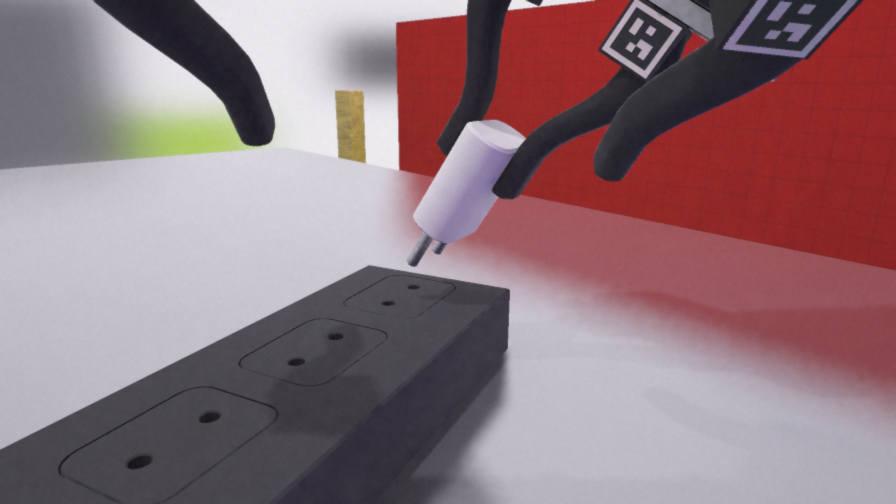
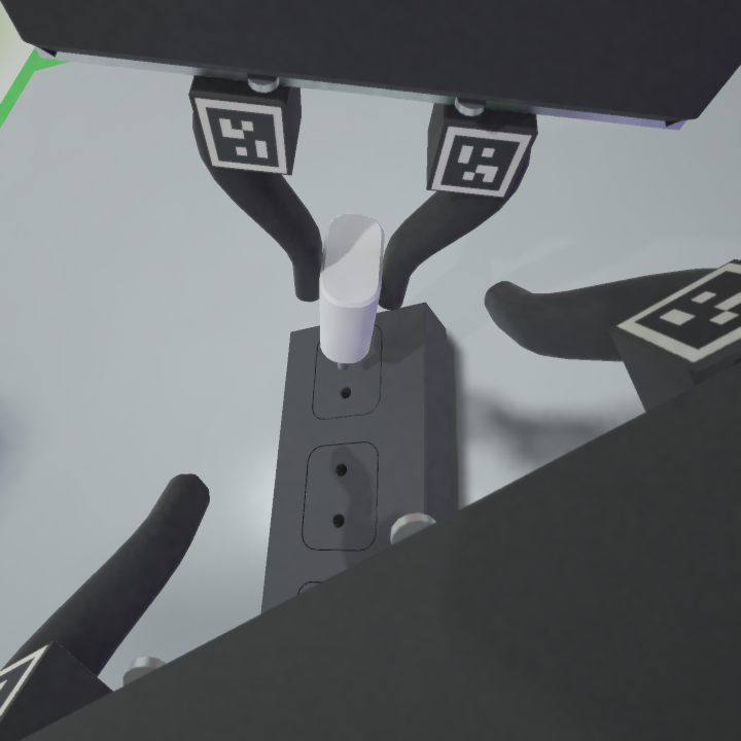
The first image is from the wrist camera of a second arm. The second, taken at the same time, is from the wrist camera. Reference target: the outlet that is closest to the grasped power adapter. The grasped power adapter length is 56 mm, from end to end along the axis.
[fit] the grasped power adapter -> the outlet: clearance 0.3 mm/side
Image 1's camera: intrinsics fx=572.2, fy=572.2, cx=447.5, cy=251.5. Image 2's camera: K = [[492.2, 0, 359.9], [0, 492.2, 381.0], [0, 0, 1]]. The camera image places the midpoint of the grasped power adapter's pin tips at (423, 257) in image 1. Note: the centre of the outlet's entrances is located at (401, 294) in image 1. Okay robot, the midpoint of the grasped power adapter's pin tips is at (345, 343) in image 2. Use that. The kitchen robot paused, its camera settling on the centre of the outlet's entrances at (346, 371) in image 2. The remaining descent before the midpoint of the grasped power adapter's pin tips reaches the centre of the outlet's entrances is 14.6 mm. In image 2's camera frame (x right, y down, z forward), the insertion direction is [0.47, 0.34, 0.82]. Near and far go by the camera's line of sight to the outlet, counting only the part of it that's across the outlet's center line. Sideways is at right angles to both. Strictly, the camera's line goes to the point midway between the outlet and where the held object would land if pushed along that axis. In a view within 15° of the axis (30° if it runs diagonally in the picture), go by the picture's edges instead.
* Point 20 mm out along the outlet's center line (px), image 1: (400, 244)
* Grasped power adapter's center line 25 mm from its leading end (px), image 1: (456, 205)
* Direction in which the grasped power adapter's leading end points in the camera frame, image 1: [-0.49, 0.75, 0.46]
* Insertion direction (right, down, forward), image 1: [0.00, 0.96, 0.29]
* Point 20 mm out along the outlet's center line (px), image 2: (321, 352)
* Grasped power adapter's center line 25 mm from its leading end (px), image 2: (348, 311)
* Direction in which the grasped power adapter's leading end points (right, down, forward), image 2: [-0.07, 0.38, 0.92]
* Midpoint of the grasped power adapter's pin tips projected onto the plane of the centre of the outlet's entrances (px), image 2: (362, 357)
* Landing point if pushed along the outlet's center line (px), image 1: (424, 293)
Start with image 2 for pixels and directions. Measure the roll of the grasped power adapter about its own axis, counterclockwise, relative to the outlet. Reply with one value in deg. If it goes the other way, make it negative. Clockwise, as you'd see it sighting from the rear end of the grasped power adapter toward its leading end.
-1.4
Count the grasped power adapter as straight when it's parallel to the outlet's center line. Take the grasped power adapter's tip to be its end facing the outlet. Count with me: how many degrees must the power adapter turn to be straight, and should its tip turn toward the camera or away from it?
24.5 degrees, toward the camera.
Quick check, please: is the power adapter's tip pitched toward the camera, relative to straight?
No
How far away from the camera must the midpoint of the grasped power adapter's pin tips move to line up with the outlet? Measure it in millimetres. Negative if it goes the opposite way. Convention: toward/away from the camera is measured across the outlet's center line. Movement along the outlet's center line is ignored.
2.3
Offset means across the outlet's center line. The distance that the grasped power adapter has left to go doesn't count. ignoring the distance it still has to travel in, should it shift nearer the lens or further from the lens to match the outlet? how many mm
further from the lens, 2.3 mm
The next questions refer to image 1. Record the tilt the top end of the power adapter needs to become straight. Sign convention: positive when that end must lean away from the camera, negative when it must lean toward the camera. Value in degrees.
16.2°
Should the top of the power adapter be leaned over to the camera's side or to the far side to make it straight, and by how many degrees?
To the far side, 16.2 degrees.
